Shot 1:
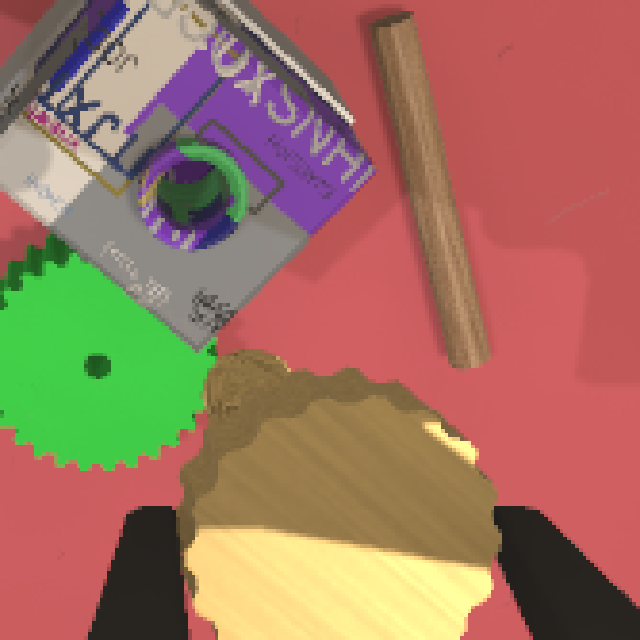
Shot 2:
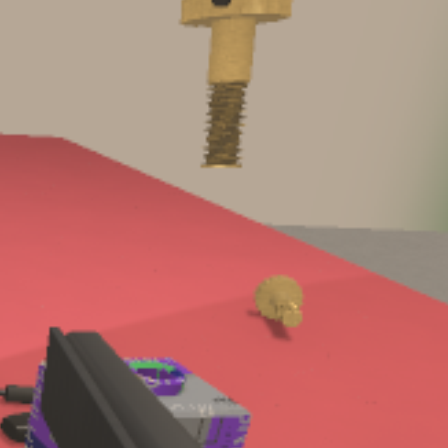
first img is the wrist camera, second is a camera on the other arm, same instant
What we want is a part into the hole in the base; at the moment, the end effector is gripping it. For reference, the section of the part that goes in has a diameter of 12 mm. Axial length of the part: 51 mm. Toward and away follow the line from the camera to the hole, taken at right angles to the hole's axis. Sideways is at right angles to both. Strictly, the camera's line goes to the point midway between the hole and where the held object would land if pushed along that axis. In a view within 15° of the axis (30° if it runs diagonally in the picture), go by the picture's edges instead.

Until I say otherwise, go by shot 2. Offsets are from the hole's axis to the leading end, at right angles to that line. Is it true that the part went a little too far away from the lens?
Yes
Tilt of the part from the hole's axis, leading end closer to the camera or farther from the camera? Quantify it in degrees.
6.2 degrees closer
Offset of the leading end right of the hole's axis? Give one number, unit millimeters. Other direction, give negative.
+4.2
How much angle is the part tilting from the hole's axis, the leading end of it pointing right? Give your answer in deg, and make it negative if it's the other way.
+8.2
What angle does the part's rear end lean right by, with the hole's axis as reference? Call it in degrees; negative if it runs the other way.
-8.2
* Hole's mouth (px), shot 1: (193, 199)
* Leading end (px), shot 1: (247, 392)
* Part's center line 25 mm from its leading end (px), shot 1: (287, 457)
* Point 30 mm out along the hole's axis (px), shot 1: (204, 261)
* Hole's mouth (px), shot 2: (156, 371)
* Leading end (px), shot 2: (221, 167)
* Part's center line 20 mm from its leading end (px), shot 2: (227, 97)
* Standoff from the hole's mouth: 66.9 mm
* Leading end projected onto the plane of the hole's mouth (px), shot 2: (170, 371)
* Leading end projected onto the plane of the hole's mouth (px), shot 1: (211, 220)
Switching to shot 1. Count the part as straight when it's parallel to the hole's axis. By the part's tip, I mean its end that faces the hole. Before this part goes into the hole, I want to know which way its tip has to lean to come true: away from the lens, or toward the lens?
Toward the lens
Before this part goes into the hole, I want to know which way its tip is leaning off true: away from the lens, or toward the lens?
Away from the lens
